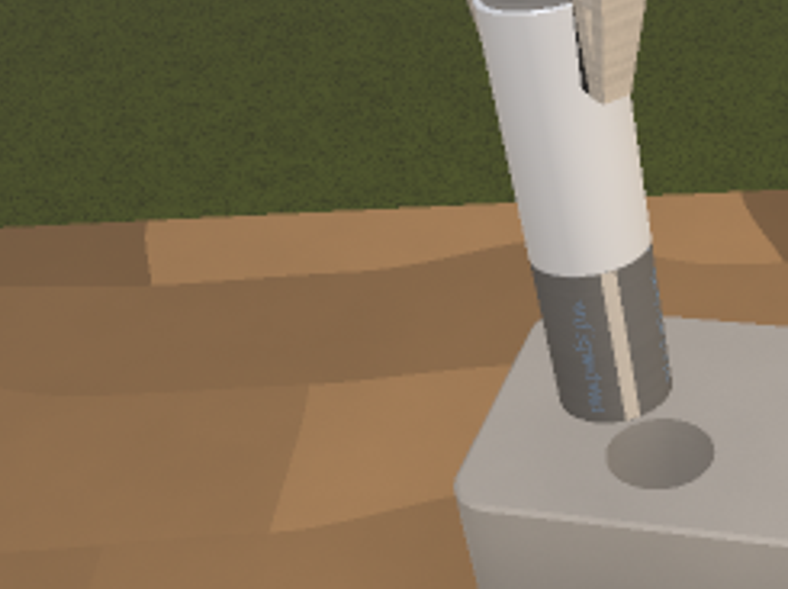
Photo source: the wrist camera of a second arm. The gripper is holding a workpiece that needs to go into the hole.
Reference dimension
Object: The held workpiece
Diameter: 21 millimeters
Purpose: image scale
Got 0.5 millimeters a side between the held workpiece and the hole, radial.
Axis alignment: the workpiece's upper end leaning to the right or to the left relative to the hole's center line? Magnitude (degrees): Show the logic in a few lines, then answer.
Tip at (616, 392)
50 mm back along its center line: (567, 122)
If it were straight, that would be at (587, 131)
The difference has a component of 19.4 px to the left
At about 6.37 px/mm, that's 19.4 / 6.37 = 3.0 mm
Its upper end leans asin(3.0 / 50) = 3° that way, so its tip points to the right
So: left, 3°

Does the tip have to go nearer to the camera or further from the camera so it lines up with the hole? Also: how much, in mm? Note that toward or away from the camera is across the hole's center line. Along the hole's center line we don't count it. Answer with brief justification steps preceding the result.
Tip at (616, 392), hole at (660, 453)
Gap along the axis ≈ 20.7 mm
Pushed straight in, it lands at (625, 477)
Its miss has a component of 20.9 px nearer to the camera
Scale that way ≈ 3.27 px/mm
Offset = 20.9 / 3.27 = 6.4 mm
So: further, 6.4 mm

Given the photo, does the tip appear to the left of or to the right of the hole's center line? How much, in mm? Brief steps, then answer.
Tip at (616, 392), hole at (660, 453)
Gap along the axis ≈ 20.7 mm
Pushed straight in, it lands at (625, 477)
Its miss has a component of 36.5 px to the left
Scale that way ≈ 5.04 px/mm
Offset = 36.5 / 5.04 = 7.2 mm
So: left, 7.2 mm

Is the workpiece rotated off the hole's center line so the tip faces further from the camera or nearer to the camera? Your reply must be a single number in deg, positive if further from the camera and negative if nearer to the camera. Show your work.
Tip at (616, 392)
50 mm back along its center line: (567, 122)
If it were straight, that would be at (587, 131)
The difference has a component of 12.3 px further from the camera
At about 3.0 px/mm, that's 12.3 / 3.0 = 4.1 mm
Its upper end leans asin(4.1 / 50) = 5° that way, so its tip points nearer to the camera
So: -5
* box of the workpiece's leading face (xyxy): [560, 361, 672, 424]
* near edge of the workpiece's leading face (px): (618, 423)
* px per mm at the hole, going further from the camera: 3.2
